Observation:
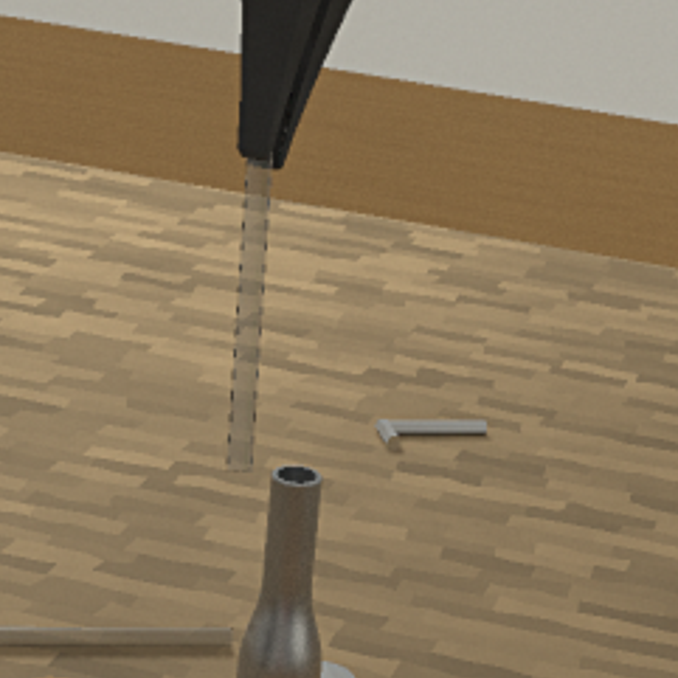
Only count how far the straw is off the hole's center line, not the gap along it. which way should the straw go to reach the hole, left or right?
right

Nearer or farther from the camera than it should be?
nearer

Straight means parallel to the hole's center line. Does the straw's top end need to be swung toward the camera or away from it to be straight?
The top end needs to be swung toward the camera.
